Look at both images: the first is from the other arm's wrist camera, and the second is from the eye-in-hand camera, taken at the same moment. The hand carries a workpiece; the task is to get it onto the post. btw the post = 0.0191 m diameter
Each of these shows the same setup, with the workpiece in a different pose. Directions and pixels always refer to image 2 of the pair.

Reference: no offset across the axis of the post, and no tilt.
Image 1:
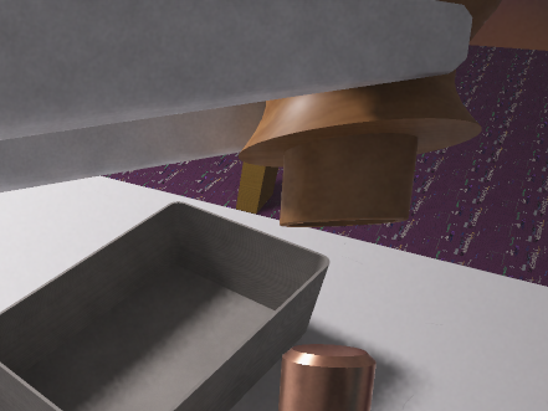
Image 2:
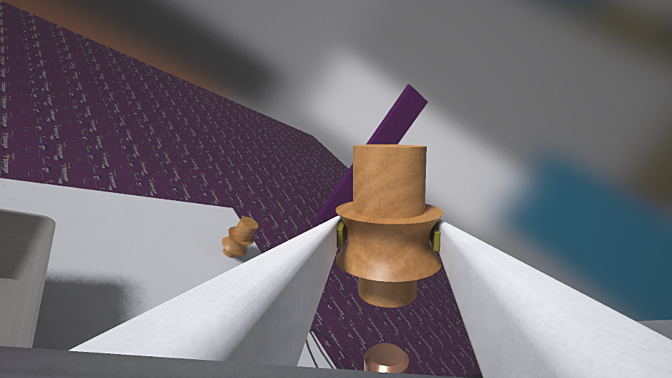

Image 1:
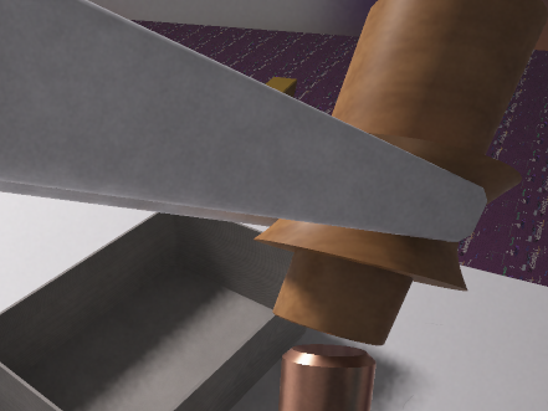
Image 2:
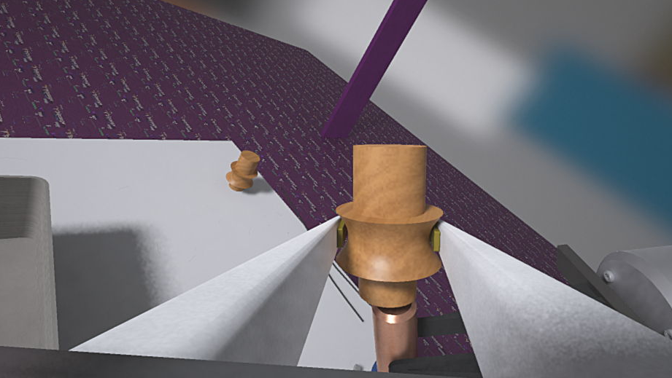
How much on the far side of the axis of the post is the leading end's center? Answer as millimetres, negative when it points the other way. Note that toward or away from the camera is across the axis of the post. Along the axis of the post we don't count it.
0.1
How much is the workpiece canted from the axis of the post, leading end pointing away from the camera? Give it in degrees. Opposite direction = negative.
-15
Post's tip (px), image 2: (393, 301)
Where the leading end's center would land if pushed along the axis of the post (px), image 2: (387, 301)
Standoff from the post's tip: 4.6 mm

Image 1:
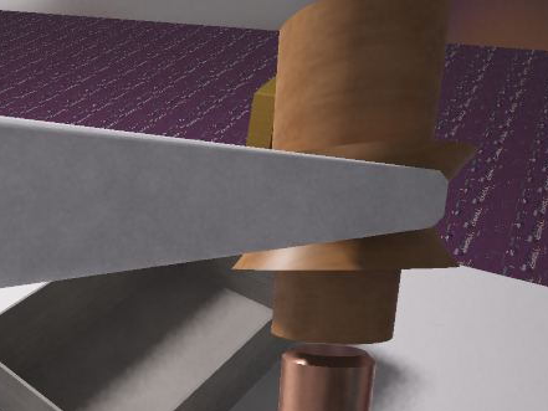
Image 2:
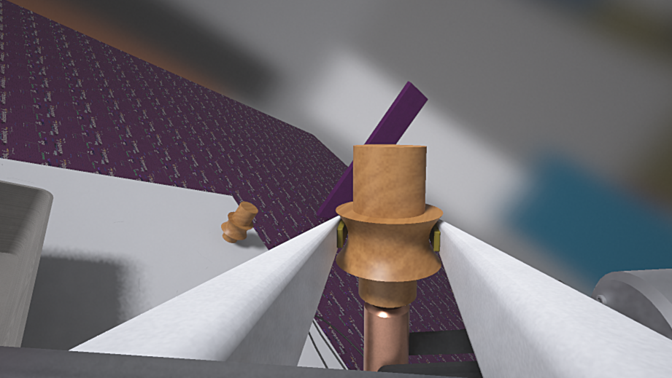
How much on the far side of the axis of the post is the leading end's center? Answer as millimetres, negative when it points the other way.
-0.2
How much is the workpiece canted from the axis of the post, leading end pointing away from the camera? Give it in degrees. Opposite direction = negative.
0
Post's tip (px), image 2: (386, 300)
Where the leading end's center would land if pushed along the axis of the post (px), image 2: (387, 300)
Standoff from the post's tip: 3.4 mm

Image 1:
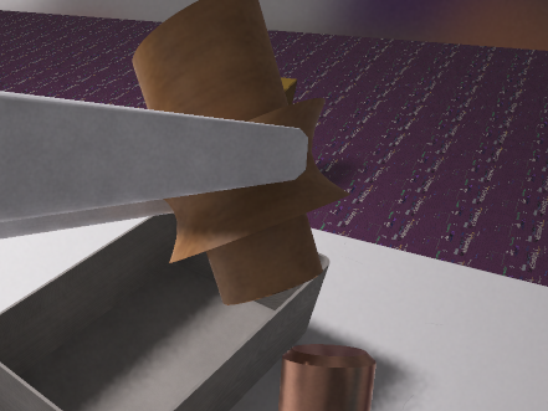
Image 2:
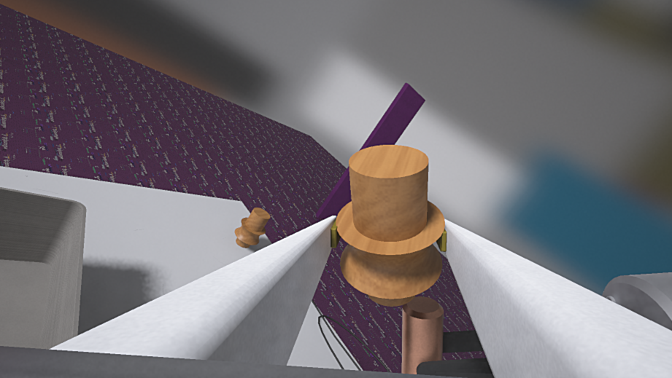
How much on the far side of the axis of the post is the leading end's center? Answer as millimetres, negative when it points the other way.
-9.7
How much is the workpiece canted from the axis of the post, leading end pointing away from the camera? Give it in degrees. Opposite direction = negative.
20
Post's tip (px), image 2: (422, 304)
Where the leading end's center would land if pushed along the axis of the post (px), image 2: (390, 312)
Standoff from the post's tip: 13.1 mm

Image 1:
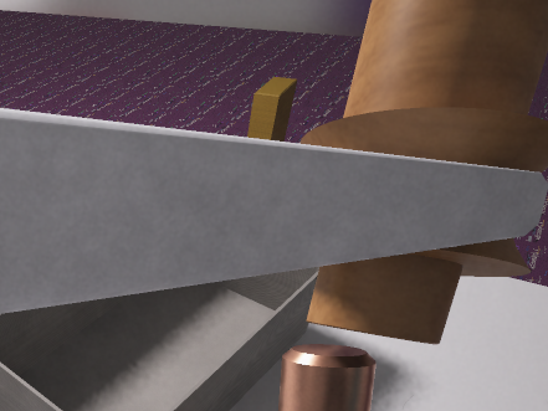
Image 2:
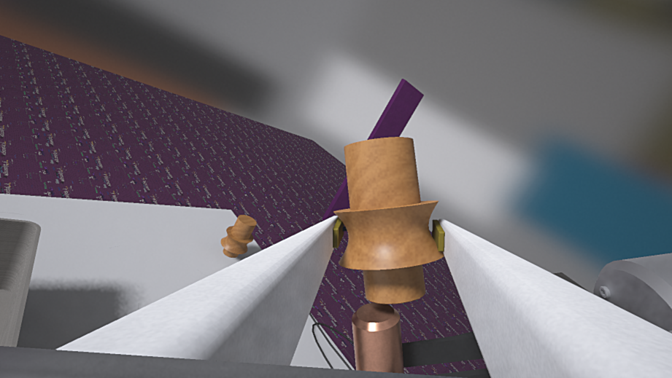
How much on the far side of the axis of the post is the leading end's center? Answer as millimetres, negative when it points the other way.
3.7
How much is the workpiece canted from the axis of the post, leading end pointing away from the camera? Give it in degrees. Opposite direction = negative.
-10
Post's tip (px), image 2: (375, 312)
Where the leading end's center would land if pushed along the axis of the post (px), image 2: (396, 306)
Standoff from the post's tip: 5.1 mm
